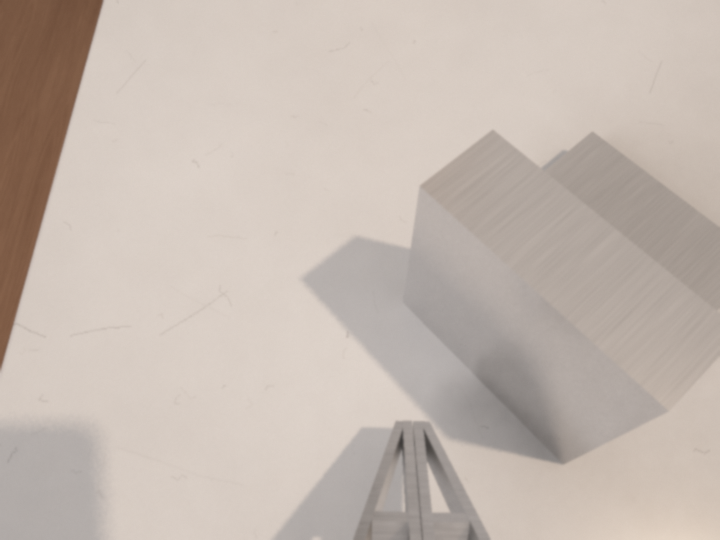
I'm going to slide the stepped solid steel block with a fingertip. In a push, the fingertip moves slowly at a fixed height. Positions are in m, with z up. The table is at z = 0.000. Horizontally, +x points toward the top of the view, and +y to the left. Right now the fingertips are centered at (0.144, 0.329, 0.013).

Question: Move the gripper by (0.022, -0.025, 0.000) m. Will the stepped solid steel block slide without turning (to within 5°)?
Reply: Yes.

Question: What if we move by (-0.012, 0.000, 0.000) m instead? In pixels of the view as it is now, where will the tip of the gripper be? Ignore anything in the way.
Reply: (413, 489)

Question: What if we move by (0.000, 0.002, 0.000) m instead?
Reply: (401, 431)

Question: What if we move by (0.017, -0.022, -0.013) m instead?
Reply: (491, 373)

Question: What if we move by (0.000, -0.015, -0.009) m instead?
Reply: (471, 439)
